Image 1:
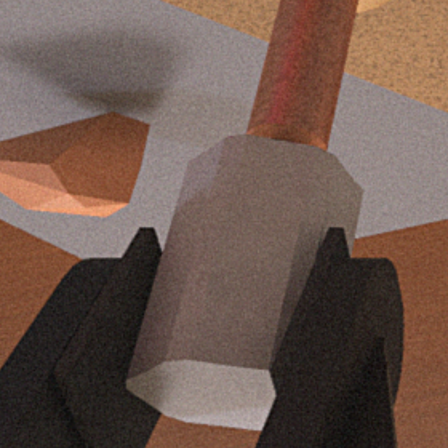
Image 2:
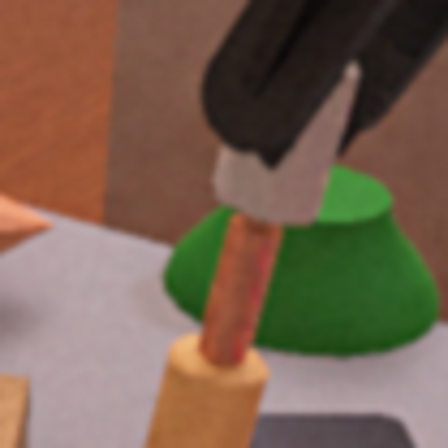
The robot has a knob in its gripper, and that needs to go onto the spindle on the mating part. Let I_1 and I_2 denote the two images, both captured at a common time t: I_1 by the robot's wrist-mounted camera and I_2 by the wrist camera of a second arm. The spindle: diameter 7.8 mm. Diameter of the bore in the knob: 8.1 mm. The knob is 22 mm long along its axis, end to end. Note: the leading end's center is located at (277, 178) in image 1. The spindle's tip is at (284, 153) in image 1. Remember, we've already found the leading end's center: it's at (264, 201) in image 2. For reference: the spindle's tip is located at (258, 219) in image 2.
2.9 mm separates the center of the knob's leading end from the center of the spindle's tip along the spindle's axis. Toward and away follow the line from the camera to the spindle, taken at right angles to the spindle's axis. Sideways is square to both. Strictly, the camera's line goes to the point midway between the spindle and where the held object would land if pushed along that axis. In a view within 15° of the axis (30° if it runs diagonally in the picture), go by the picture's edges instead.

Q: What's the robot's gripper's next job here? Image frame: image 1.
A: It's lined up and straight, so slide it straight on.
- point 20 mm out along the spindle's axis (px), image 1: (240, 343)
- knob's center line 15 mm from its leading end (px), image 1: (244, 320)
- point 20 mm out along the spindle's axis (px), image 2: (294, 89)
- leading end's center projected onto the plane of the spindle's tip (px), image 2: (259, 219)
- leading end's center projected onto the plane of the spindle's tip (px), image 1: (283, 153)
